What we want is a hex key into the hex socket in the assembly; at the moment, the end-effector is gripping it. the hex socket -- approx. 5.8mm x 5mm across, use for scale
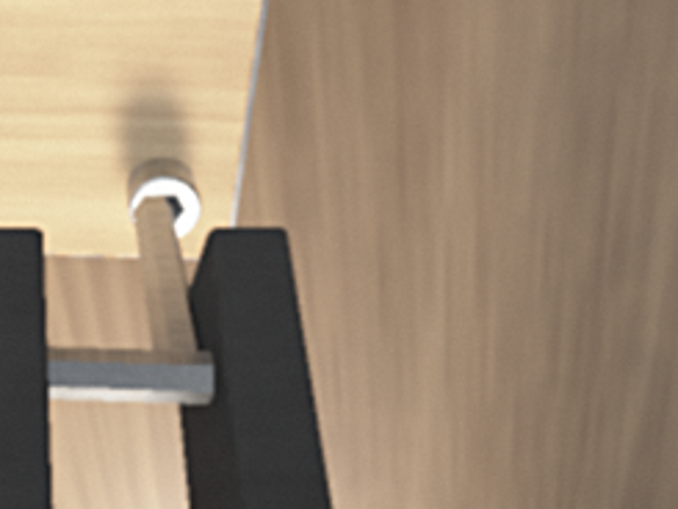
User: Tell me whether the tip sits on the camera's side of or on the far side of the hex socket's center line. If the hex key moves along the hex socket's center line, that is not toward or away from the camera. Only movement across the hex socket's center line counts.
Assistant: camera's side
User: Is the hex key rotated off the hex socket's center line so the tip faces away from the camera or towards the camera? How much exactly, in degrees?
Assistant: away, 3 degrees
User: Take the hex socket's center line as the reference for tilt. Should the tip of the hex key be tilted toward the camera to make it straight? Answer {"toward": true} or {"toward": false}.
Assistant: {"toward": true}
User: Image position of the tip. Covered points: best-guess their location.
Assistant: (152,210)
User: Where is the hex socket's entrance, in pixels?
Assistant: (165,210)
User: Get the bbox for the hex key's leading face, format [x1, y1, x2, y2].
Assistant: [133, 193, 171, 225]
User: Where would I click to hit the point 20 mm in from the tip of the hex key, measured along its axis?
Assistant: (165,283)
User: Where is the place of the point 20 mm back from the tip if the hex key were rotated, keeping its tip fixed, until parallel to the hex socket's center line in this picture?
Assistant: (166,290)
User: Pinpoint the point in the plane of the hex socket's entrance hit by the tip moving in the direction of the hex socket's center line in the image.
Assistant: (141,149)
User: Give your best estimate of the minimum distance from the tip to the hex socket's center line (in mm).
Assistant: 10.8 mm
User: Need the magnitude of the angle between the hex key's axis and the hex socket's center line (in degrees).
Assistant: 3 degrees
